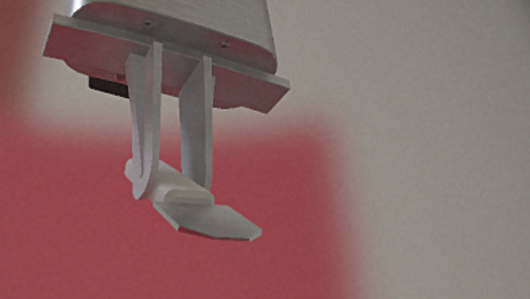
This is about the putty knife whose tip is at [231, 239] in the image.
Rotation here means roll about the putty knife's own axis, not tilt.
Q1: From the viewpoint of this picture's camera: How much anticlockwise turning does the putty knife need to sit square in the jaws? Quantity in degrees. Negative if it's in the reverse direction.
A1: -8
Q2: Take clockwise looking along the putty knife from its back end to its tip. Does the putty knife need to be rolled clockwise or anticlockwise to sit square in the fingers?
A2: anticlockwise
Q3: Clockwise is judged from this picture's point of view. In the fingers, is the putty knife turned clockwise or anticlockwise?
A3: anticlockwise
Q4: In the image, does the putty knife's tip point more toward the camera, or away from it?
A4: toward
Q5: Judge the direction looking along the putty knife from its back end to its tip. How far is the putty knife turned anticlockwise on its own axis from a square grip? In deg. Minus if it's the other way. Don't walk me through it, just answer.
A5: -8
